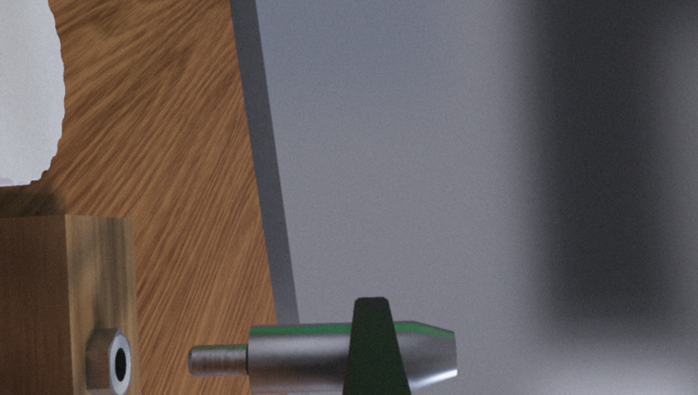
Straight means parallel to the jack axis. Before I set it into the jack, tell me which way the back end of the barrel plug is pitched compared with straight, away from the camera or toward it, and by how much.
Away from the camera by 5°
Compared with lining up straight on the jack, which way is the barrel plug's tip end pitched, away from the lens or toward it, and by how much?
Toward the lens, 5°
